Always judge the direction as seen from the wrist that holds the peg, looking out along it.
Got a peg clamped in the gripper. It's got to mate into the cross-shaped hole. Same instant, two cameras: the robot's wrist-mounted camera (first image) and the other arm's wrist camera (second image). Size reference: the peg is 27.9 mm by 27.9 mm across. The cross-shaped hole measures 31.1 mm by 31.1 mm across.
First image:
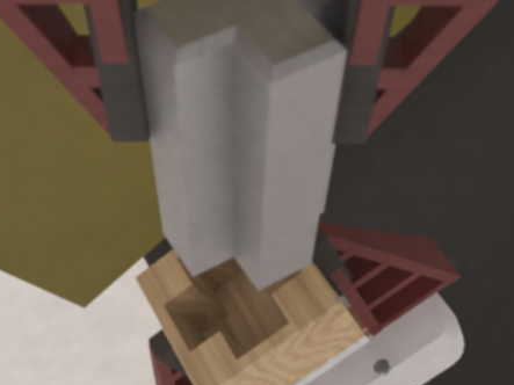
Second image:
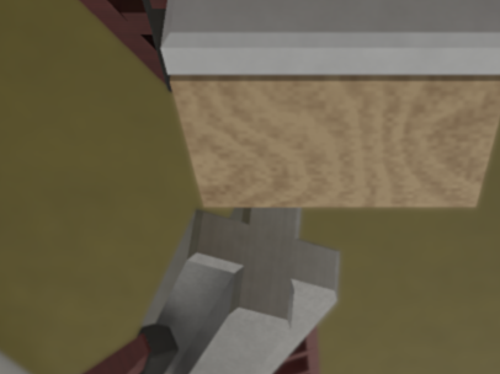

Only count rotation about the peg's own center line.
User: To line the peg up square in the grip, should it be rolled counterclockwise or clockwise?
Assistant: clockwise
